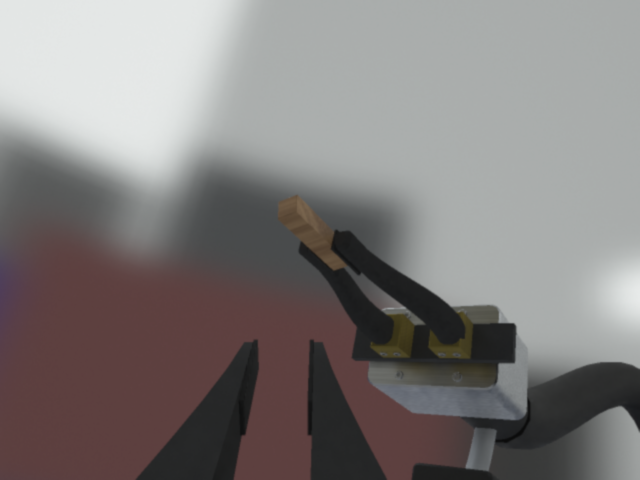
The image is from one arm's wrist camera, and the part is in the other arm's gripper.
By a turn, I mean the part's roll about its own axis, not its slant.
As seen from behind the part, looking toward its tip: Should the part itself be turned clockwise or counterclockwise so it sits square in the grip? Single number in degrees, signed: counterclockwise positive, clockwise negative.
14

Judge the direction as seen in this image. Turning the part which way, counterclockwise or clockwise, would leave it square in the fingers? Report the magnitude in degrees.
14° clockwise
